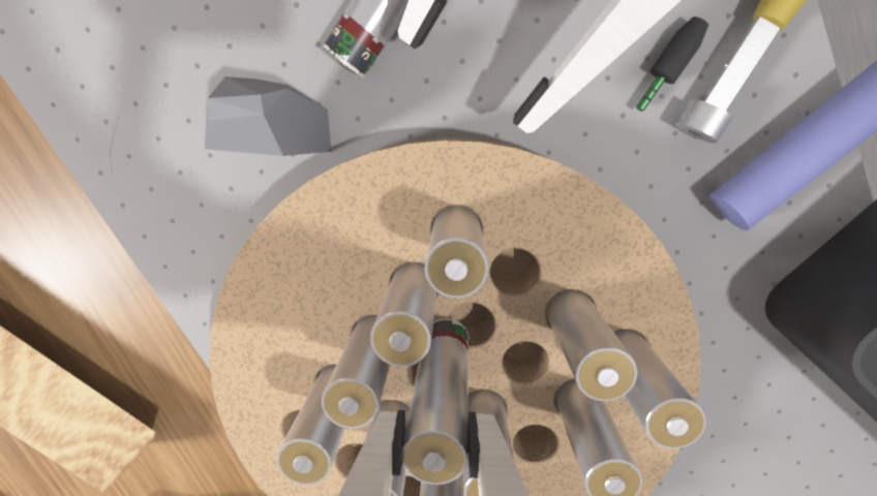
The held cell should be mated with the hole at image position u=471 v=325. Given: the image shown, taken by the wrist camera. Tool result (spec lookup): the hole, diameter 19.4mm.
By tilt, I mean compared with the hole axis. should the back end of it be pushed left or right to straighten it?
right
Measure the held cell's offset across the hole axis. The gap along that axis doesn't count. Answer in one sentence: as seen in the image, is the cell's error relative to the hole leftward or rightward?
Its error is leftward.
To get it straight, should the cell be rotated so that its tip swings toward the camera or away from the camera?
Away from the camera
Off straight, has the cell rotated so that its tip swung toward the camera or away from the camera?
Toward the camera
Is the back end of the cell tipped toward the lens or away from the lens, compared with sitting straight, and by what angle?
Away from the lens, 3°
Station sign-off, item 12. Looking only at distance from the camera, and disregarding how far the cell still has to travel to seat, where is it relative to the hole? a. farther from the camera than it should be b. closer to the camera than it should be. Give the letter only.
a
